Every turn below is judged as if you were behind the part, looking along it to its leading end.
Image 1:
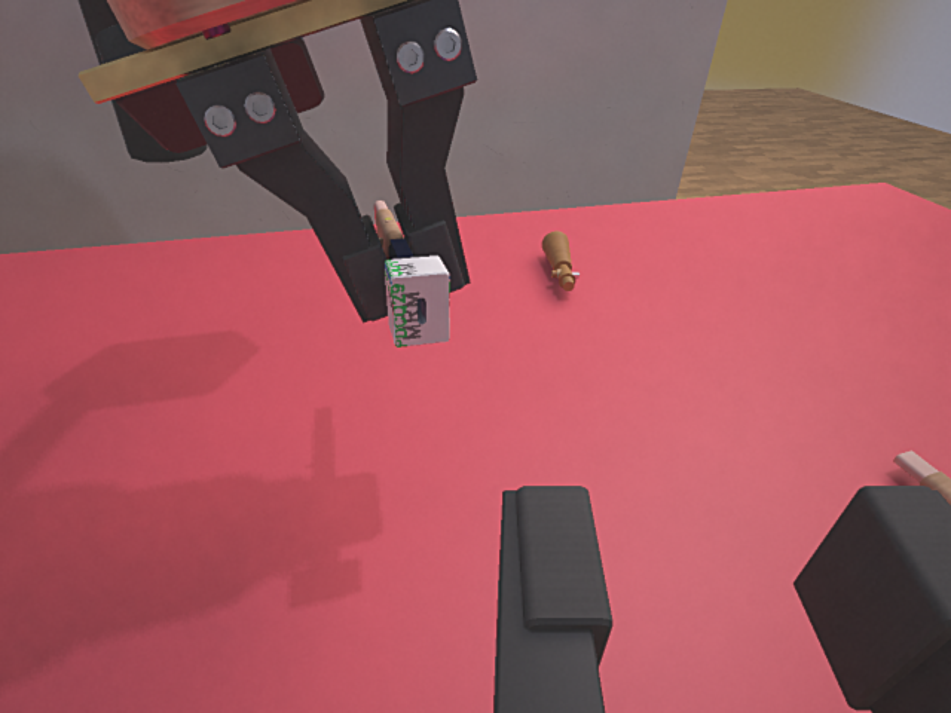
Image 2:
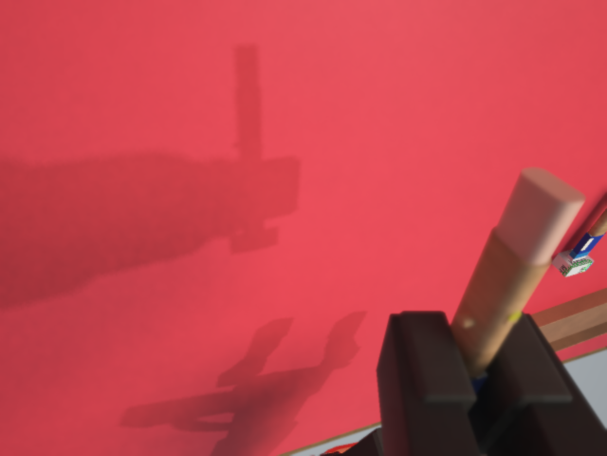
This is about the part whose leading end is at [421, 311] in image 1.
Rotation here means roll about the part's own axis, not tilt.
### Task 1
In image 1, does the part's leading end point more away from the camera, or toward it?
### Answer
Toward

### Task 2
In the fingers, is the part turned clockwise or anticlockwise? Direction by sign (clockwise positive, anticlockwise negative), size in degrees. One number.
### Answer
-16
